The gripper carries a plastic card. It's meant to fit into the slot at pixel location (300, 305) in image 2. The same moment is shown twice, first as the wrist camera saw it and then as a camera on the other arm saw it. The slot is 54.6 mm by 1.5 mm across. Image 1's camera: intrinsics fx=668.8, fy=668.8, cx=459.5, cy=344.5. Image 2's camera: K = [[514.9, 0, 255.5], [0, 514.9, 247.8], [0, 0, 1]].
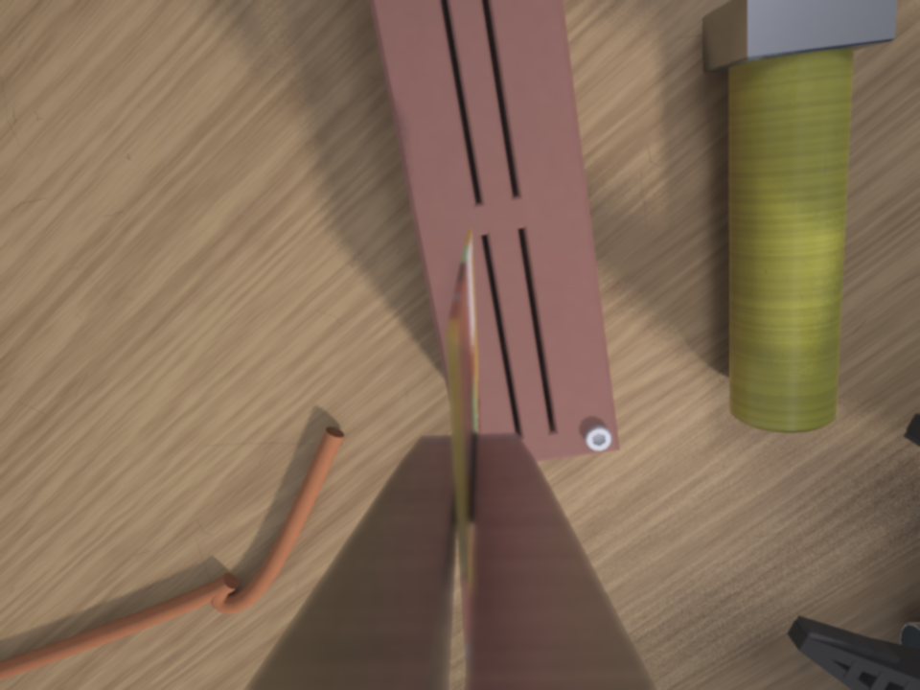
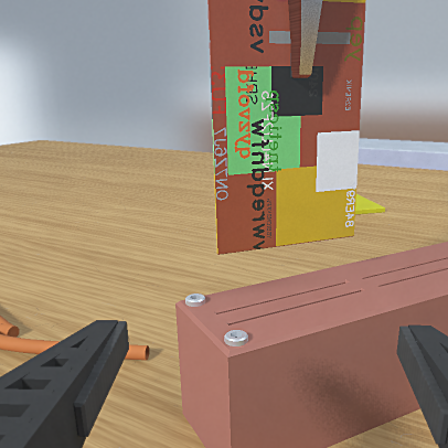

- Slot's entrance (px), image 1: (537, 334)
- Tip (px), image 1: (475, 345)
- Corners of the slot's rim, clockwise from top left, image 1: (518, 232), (524, 231), (555, 429), (549, 430)
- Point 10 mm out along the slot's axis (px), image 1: (540, 346)
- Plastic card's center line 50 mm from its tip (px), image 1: (471, 436)
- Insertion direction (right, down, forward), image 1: [0.04, -0.29, 0.96]
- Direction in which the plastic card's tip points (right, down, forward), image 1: [0.04, -0.29, 0.96]
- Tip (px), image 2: (288, 244)
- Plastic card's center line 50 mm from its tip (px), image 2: (290, 101)
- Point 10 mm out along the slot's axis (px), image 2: (300, 278)
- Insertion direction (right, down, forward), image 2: [0.01, 0.95, 0.32]
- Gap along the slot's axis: 16.8 mm
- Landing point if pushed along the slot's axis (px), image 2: (288, 287)
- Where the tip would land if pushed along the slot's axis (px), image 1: (476, 327)
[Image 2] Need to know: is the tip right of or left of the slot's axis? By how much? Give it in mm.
Left, 4.3 mm
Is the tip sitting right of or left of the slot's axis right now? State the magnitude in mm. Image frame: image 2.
Left, 4.3 mm
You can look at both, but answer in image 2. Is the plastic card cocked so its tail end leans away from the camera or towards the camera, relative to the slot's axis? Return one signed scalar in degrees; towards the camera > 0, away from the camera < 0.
0.0
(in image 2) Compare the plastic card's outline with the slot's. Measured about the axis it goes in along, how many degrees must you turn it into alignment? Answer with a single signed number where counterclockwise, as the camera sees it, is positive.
+7.4 degrees
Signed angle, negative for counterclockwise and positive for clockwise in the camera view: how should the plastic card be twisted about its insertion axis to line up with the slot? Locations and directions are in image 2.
-7.4°
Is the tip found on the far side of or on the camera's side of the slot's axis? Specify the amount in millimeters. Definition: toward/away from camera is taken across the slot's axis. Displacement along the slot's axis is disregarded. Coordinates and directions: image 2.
Far side, 15.1 mm
